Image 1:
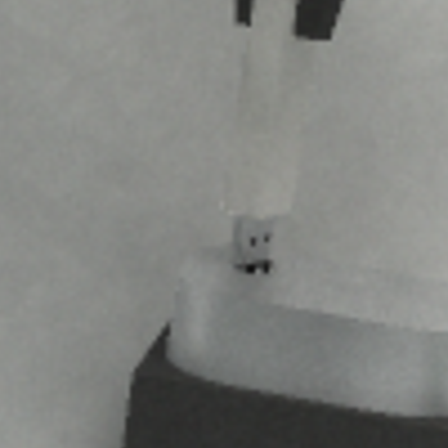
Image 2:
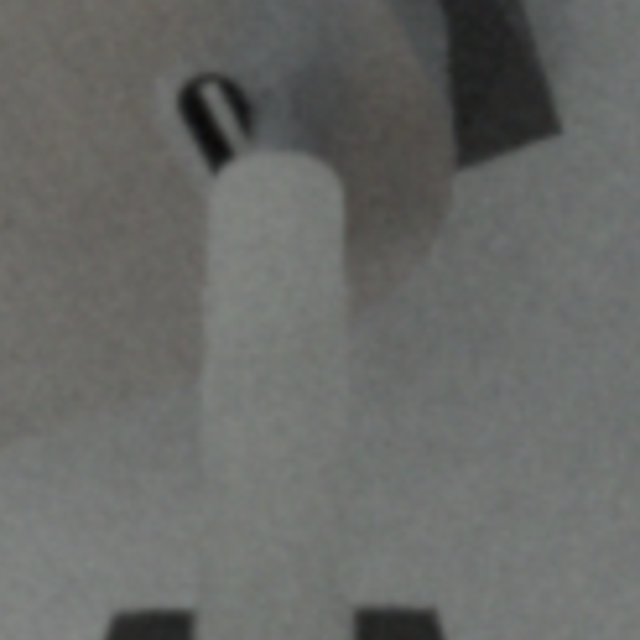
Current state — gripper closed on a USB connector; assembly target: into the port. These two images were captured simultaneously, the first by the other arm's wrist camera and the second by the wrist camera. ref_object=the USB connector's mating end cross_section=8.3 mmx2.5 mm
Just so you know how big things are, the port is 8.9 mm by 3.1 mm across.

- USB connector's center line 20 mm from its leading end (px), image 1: x=271, y=116
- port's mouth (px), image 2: x=237, y=150

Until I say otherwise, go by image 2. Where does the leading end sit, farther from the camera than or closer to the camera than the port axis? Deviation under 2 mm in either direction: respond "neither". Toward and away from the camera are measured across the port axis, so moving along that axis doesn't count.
neither

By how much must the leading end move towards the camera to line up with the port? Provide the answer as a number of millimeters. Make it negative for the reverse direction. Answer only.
1
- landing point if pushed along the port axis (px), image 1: x=248, y=262
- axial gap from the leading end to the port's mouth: 0 mm
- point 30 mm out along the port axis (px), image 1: x=293, y=45
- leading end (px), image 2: x=277, y=162
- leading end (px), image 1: x=248, y=261

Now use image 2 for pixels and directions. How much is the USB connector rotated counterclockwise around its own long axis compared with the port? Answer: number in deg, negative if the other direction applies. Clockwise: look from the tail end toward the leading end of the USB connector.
-24

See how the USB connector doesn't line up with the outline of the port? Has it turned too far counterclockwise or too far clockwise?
clockwise

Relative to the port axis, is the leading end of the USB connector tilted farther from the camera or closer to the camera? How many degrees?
0°

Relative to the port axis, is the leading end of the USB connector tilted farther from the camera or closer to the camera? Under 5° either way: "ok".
ok
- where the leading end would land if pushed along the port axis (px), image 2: x=277, y=160
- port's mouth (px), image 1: x=258, y=266
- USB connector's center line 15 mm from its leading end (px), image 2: x=276, y=380
